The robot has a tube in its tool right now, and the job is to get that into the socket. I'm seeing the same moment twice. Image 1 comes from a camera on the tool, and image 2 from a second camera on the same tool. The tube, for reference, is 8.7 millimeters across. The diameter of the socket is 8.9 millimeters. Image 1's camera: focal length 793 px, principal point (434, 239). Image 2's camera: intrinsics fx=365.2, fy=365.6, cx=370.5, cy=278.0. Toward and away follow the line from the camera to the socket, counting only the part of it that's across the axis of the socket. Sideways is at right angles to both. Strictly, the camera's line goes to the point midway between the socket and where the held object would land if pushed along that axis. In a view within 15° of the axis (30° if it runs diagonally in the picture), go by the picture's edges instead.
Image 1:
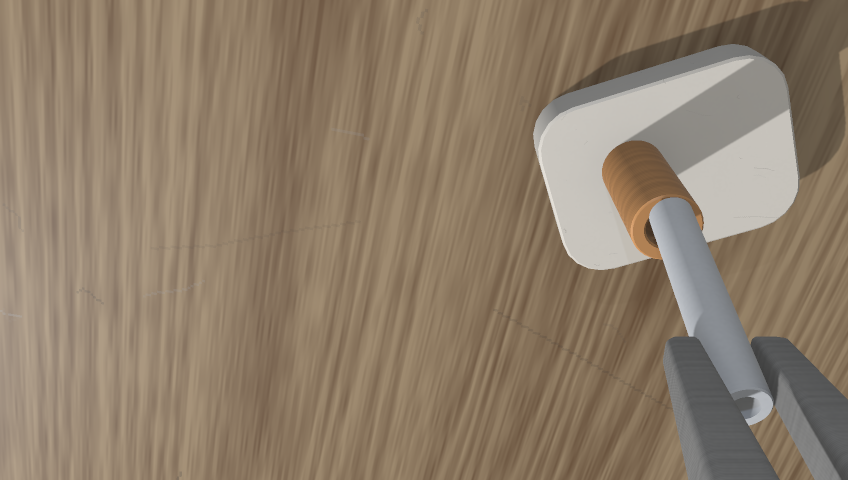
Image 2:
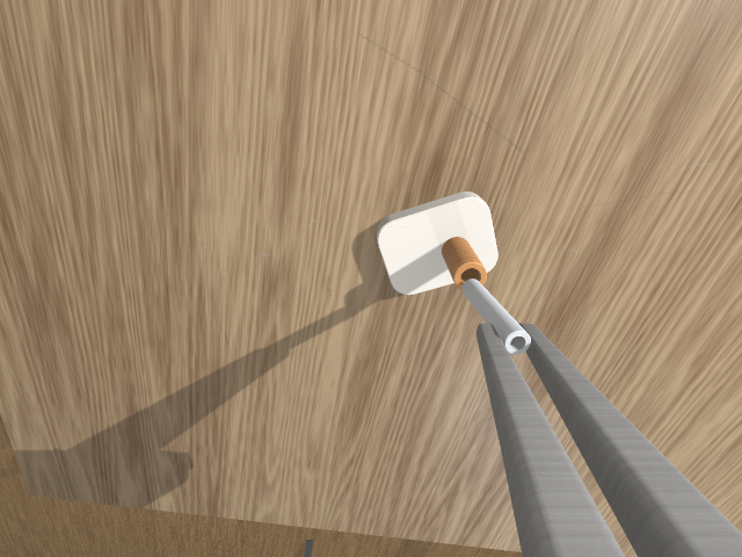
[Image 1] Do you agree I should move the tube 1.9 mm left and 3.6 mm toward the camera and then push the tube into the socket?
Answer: Not yet. That move goes the wrong way. Swing the tube's rear end 6.1° right and 6.3° toward the camera, pivoting on its leading end. Move the tube 1.9 mm left and 3.6 mm away from the camera. Then slide it straight in.
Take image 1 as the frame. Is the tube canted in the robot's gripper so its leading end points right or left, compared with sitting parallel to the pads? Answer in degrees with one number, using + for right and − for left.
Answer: 1.5
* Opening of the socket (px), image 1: (667, 228)
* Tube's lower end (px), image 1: (670, 215)
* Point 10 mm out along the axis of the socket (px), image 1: (680, 250)
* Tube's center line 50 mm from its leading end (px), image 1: (740, 397)
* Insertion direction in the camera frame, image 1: [0.00, -0.46, 0.89]
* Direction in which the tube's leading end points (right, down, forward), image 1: [0.03, -0.59, 0.81]
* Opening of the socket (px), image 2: (470, 277)
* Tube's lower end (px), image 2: (471, 287)
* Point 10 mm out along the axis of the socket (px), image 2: (476, 288)
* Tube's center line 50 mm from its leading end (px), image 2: (515, 339)
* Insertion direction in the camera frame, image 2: [0.00, -0.46, 0.89]
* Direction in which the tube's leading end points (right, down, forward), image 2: [-0.03, -0.32, 0.95]
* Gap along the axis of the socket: 2.1 mm
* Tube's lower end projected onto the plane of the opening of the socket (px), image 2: (470, 285)
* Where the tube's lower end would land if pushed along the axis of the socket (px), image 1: (668, 210)
